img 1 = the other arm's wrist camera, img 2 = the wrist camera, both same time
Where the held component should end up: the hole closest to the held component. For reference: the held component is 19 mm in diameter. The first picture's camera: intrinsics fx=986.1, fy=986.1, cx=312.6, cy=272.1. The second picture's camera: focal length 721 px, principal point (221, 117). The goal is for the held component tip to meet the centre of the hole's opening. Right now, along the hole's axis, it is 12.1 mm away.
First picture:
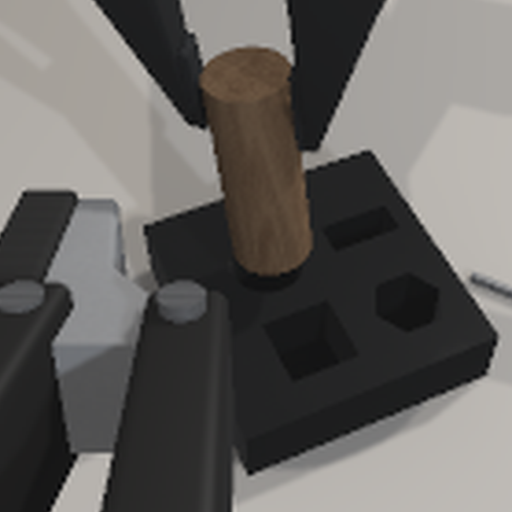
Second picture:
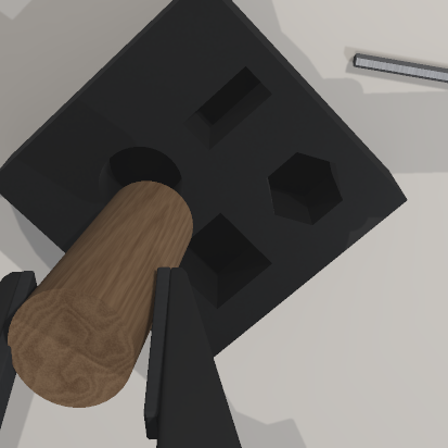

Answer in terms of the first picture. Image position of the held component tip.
(272, 246)

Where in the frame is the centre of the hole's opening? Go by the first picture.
(266, 261)

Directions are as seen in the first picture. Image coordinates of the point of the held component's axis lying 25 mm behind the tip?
(260, 168)

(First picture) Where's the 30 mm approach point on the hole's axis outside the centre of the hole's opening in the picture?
(264, 183)

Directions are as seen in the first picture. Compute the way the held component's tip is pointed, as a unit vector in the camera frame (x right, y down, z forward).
[0.08, 0.68, 0.73]

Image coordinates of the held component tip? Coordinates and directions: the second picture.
(149, 223)

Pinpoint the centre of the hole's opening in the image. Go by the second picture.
(140, 186)

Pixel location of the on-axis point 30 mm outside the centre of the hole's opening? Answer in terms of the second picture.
(123, 247)

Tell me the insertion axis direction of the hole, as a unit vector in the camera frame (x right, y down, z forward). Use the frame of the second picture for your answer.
[0.00, -0.29, 0.96]

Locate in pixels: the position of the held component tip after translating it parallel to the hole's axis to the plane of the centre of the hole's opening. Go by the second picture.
(154, 201)

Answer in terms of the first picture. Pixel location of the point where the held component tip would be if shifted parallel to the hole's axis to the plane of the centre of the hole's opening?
(273, 275)

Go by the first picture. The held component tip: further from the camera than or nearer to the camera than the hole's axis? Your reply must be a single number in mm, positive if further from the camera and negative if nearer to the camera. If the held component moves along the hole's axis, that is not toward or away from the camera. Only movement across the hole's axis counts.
-4.3

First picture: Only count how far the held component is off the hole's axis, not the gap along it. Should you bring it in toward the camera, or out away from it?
Out away from it

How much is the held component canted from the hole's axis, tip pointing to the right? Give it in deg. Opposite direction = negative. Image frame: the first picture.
5

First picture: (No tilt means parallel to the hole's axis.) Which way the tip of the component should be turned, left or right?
It should be turned to the left.

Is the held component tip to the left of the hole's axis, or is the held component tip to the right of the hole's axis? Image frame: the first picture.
right

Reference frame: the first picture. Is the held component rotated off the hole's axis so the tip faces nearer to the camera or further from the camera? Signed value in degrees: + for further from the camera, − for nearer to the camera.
-6

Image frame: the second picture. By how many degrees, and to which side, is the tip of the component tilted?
8° to the right

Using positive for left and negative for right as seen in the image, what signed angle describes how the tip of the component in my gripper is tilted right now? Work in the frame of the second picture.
-8°
